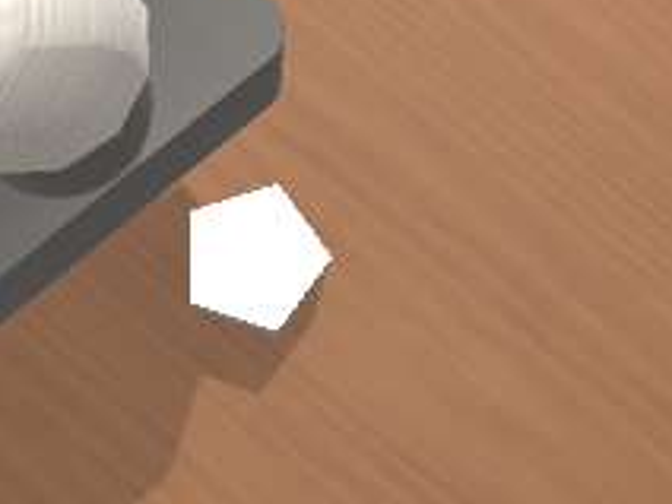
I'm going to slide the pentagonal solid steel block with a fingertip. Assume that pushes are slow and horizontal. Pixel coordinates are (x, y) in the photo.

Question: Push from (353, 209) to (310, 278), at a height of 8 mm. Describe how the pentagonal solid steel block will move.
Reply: It slides, and turns clockwise by about 25° (seen from above).
